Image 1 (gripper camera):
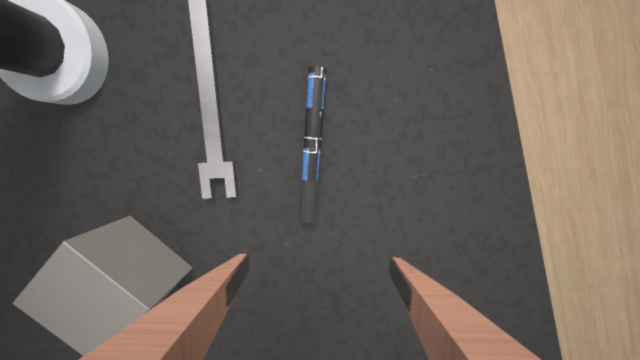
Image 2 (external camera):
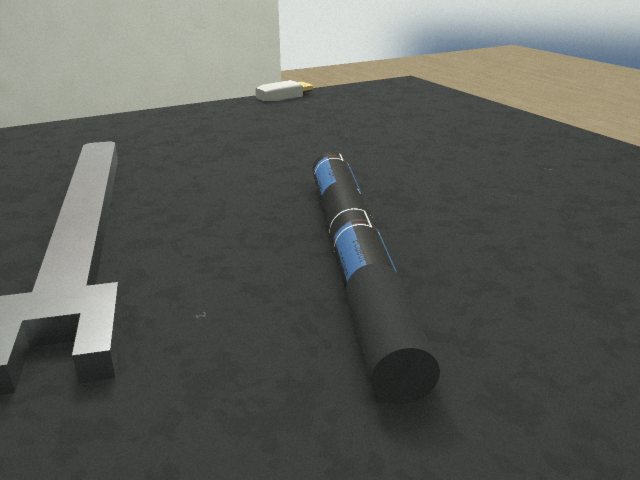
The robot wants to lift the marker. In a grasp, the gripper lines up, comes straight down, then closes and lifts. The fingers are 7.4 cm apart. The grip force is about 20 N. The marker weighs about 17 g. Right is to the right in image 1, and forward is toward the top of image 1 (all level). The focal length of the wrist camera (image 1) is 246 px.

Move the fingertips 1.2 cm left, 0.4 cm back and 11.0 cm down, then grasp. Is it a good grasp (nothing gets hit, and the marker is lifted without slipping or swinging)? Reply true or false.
true

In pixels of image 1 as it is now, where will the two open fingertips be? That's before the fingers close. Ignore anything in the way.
(270, 211) and (346, 213)
